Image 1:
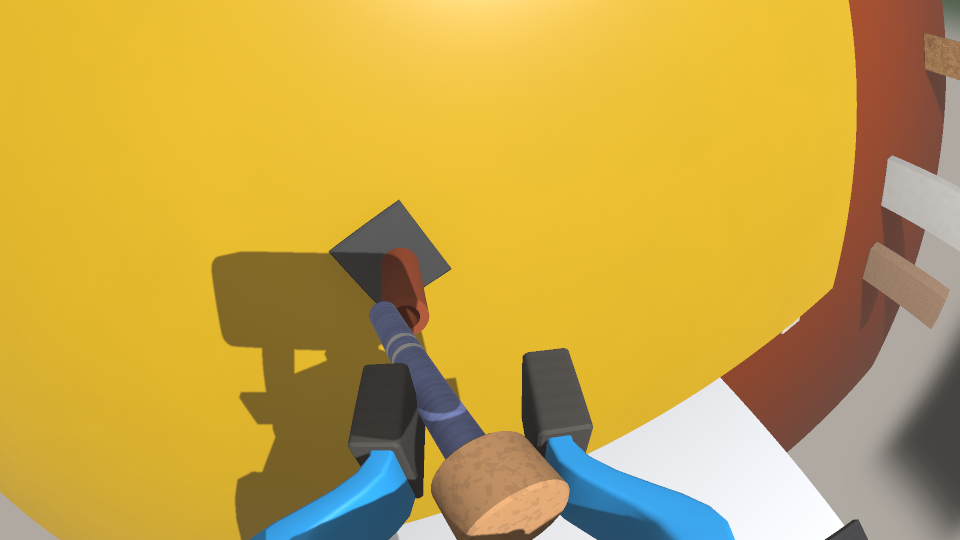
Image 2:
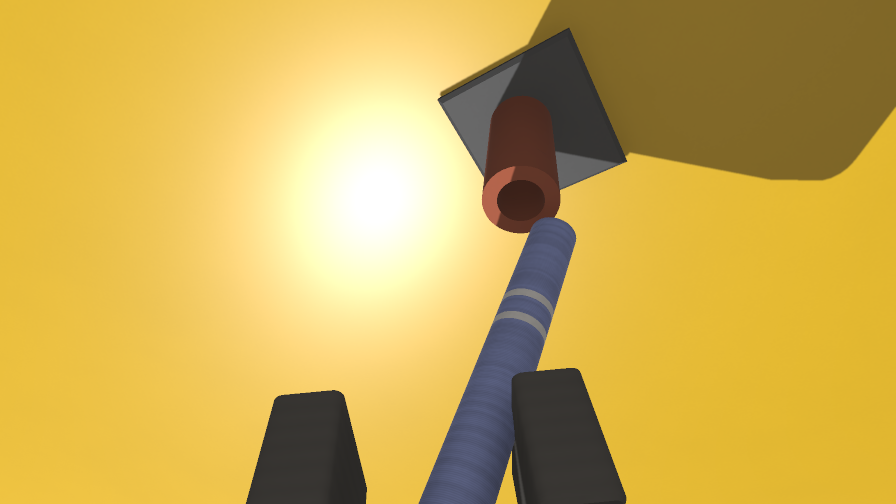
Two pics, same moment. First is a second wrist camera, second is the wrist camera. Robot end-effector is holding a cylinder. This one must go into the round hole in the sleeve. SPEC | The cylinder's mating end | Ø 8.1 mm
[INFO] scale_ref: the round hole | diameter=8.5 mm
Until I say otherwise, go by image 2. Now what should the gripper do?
Swing the cylinder's rear end 15° right and 4° closer to the camera, pivoting on its leading end. Shift the cylinder 5.5 mm left and 5.3 mm closer to the camera. Then push it straight in.
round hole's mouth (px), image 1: (405, 317)
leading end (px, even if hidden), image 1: (382, 313)
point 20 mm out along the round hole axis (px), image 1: (411, 363)
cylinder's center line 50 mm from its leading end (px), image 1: (458, 436)
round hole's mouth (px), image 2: (520, 201)
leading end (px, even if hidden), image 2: (553, 234)
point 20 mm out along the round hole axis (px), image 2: (520, 269)
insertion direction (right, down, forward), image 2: [0.10, -0.59, 0.80]
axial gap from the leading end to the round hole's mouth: 3.3 mm
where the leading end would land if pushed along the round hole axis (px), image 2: (552, 224)
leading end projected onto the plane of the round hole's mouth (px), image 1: (382, 307)
